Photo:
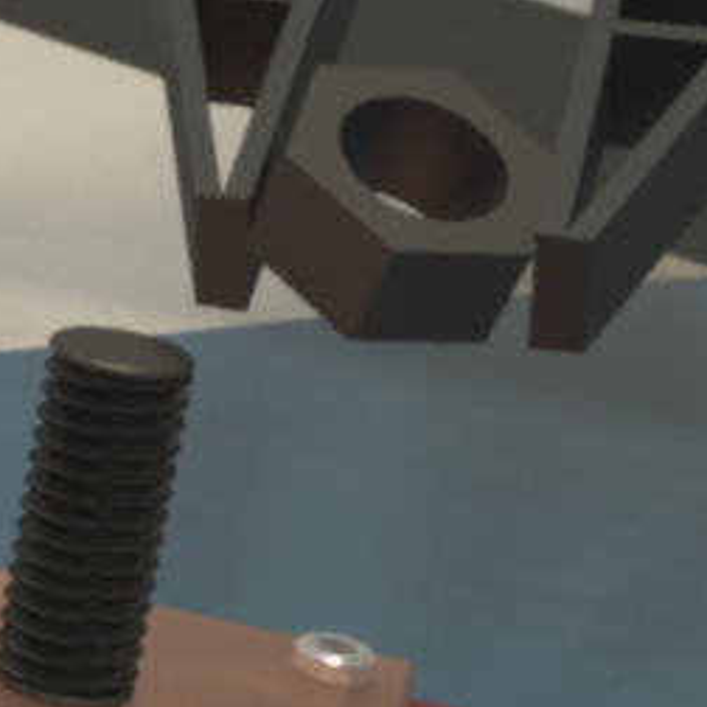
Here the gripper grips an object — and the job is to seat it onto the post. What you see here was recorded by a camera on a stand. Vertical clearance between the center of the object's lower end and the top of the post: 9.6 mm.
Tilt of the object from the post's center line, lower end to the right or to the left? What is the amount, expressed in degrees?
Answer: 11° left
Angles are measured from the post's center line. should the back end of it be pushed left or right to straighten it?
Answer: left
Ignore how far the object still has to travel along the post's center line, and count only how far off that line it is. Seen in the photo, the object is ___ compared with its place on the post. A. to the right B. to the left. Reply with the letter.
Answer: A
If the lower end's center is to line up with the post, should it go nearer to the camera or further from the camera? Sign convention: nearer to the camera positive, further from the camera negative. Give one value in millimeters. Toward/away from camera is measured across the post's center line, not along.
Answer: -1
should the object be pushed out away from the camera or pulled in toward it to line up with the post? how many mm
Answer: pushed out away from the camera, 1 mm
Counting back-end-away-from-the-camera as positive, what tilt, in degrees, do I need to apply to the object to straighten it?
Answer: 29 degrees
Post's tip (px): (123, 347)
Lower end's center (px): (375, 251)
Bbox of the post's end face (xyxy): [50, 324, 196, 370]
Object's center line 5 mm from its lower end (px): (403, 197)
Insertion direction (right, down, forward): [-0.13, 0.96, 0.25]
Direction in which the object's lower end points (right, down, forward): [-0.18, 0.69, 0.70]
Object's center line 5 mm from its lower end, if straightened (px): (390, 175)
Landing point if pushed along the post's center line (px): (347, 394)
